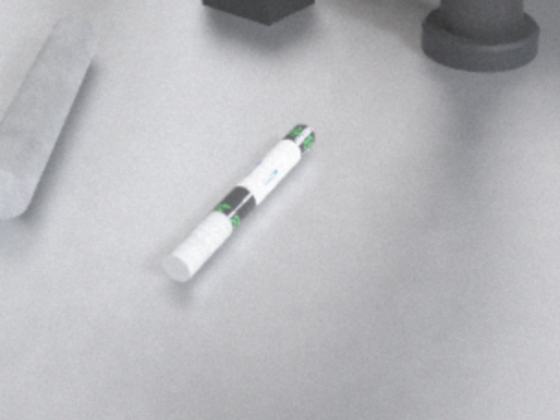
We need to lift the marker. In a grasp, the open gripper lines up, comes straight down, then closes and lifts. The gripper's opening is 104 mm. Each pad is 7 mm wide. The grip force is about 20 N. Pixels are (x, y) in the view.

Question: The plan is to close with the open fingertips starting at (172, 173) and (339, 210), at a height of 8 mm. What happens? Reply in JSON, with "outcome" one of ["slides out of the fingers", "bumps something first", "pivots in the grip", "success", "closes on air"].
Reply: {"outcome": "success"}
